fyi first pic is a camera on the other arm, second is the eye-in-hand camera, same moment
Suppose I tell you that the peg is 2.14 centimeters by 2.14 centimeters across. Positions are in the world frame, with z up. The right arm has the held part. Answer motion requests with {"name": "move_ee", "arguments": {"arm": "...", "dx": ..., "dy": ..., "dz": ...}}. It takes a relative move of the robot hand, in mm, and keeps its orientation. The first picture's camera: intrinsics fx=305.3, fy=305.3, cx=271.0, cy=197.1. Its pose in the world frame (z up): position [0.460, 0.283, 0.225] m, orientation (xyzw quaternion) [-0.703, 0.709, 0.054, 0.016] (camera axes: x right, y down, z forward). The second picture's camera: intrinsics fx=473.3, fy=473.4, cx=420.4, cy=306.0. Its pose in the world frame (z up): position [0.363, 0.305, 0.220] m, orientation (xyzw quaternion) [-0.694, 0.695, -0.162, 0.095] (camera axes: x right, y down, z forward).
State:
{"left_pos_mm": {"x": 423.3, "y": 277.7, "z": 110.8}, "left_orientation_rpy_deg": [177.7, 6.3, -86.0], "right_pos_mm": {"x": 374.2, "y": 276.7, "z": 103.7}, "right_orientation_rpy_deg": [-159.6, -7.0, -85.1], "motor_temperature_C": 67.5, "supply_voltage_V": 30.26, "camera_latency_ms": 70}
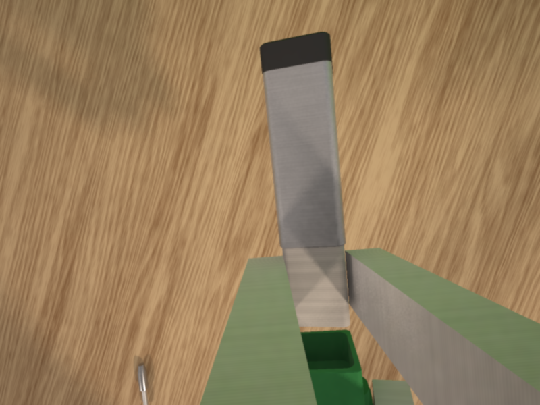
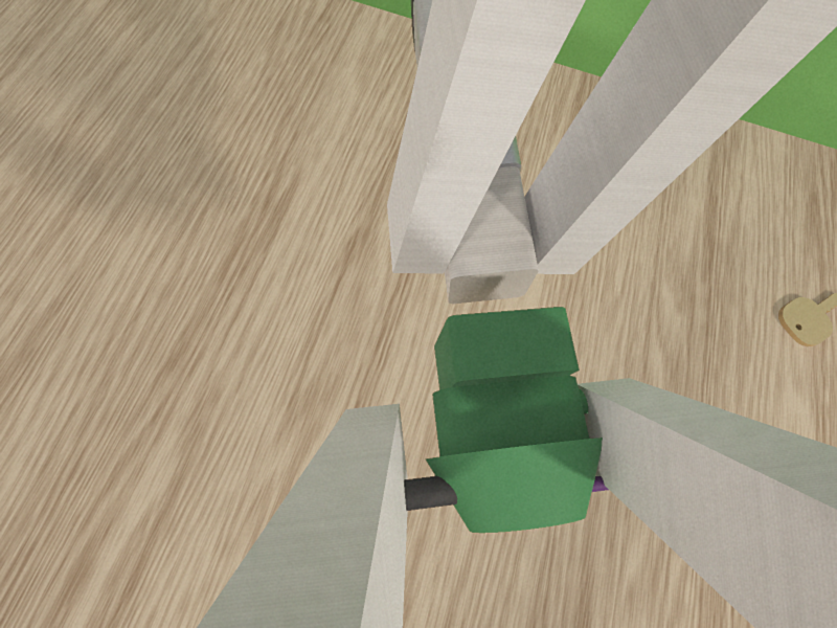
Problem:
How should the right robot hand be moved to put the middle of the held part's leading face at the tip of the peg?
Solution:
{"name": "move_ee", "arguments": {"arm": "right", "dx": 12.3, "dy": -0.9, "dz": -4.2}}

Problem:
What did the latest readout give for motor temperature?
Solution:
67.5 C
